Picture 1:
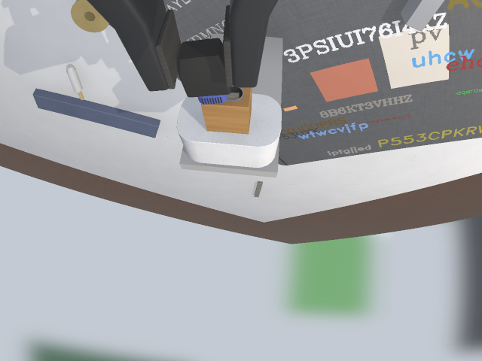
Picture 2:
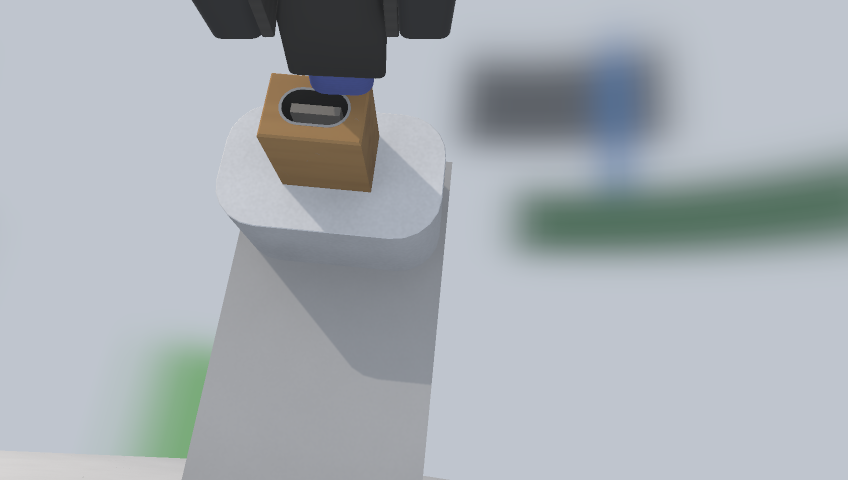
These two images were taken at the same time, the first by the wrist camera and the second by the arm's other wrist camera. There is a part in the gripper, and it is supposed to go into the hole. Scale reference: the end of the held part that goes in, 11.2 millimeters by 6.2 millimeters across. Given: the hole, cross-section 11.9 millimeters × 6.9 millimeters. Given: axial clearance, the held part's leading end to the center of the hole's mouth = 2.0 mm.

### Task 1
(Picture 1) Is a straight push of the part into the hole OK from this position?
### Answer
No. Tilt the part's back end 4° right, pivoting on its leading end. Twist it 6° clockwise, as seen from its back end. Move the part 5 mm right and 3 mm to the far side. Then push it straight in.
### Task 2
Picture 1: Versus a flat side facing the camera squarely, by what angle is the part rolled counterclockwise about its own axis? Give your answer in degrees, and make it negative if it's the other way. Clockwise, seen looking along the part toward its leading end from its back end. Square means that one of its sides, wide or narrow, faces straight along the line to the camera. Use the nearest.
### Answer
-16
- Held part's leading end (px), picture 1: [213, 97]
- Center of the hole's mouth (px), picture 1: [227, 92]
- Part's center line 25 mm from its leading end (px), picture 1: [199, 49]
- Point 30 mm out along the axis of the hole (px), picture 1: [222, 32]
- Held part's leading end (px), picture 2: [342, 81]
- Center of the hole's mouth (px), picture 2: [314, 107]
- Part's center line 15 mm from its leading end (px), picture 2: [335, 18]
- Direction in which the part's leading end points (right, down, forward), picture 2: [-0.08, 0.36, 0.93]
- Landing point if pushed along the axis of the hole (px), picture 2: [343, 87]
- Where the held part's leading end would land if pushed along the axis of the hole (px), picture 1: [213, 101]
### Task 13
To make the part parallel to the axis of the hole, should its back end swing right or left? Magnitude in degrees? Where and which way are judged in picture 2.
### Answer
Left, 4°
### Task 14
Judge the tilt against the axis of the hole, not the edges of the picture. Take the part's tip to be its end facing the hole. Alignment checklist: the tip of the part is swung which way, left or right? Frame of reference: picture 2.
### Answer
left
